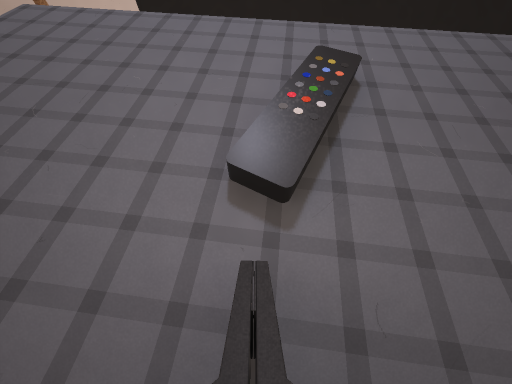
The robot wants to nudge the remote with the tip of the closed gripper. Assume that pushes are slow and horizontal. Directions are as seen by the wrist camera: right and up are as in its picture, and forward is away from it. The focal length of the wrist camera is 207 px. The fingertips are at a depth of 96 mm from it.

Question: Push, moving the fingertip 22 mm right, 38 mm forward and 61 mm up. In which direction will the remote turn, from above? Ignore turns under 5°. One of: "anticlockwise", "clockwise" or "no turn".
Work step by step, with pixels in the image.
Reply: The push goes from (253, 280) to (288, 161).
In the image, it goes mostly up.
The center of mass is at (305, 106).
The push's line passes through the center of mass.
Pushing up, through the center of mass, slides it with almost no turn.
Answer: no turn
